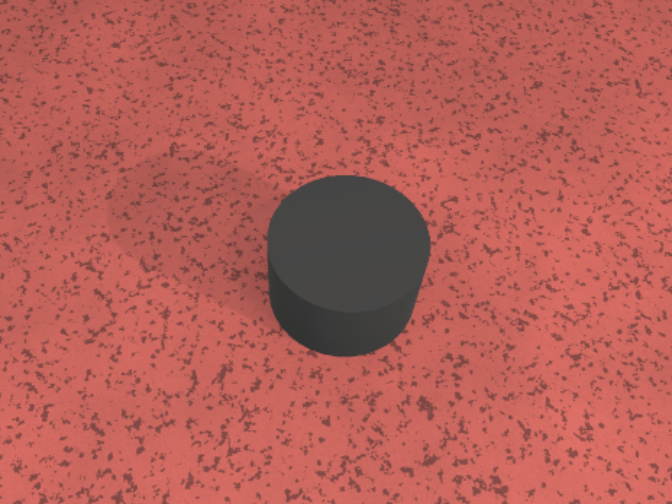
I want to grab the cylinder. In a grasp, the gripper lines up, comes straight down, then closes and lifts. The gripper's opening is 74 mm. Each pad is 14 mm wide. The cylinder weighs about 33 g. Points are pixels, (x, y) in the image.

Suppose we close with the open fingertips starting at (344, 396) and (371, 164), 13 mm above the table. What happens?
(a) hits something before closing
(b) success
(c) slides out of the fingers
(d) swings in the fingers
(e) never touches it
b
